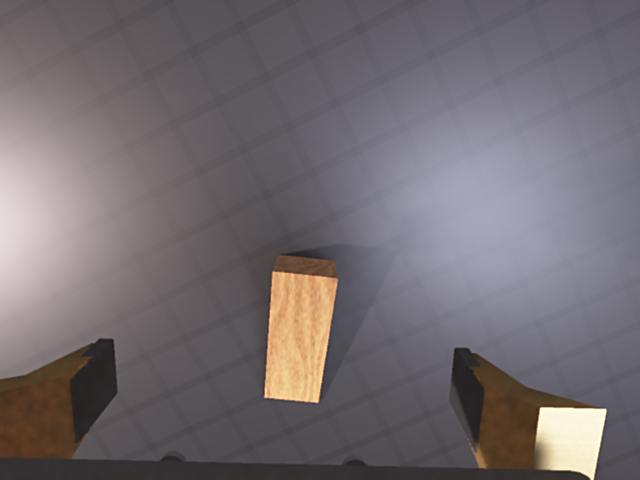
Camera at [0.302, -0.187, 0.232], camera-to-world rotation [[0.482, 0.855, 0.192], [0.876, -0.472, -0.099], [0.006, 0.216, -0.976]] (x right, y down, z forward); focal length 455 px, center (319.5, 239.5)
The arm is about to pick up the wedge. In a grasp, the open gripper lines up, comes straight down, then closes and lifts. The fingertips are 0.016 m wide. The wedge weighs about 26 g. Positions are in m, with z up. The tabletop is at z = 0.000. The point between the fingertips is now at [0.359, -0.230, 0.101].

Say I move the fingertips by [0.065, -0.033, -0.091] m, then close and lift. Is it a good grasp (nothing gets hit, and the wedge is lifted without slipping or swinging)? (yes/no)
no

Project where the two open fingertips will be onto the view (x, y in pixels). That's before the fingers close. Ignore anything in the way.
[206, 407] and [399, 411]

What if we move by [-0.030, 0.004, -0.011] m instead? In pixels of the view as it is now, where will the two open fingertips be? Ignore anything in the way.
[90, 270] and [414, 279]

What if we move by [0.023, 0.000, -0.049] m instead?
[195, 352] and [440, 359]
